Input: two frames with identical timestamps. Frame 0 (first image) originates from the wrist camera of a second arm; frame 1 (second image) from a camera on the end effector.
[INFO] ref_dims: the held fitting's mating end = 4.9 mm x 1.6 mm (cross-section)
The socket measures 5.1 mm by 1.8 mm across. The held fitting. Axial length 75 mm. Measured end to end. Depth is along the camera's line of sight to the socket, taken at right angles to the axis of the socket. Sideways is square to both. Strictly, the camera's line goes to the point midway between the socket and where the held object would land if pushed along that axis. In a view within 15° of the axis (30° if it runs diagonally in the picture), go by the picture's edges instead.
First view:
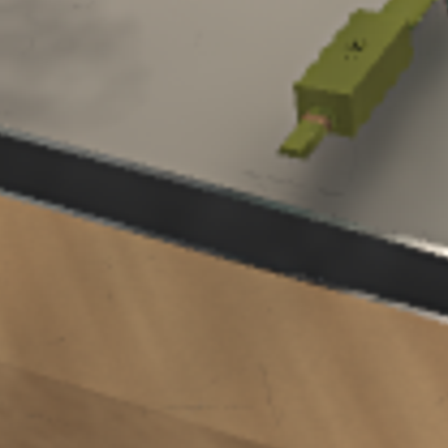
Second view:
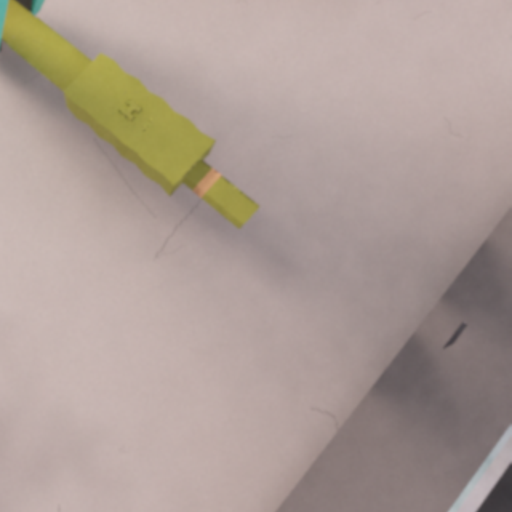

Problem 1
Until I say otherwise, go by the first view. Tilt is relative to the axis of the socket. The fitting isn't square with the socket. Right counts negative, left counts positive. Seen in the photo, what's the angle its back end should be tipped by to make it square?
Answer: 3°
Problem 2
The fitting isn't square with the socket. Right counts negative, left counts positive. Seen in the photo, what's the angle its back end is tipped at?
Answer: -3°
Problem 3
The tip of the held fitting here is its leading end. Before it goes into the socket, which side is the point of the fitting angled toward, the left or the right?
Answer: It's angled toward the left.
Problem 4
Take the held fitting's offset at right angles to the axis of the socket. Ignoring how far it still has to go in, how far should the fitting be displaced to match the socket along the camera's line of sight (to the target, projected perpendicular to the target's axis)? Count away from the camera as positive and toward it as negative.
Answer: -2.9 mm
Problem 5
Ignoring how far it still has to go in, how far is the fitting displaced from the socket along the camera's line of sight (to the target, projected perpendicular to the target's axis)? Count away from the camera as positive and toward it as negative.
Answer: +2.9 mm
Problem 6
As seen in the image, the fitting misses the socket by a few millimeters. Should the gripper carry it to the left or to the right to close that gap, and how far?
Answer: To the right, 4.9 mm
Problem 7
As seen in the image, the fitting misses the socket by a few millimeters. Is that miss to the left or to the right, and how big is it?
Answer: To the left, 4.9 mm
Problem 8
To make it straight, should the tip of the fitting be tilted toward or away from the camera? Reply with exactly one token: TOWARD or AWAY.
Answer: AWAY
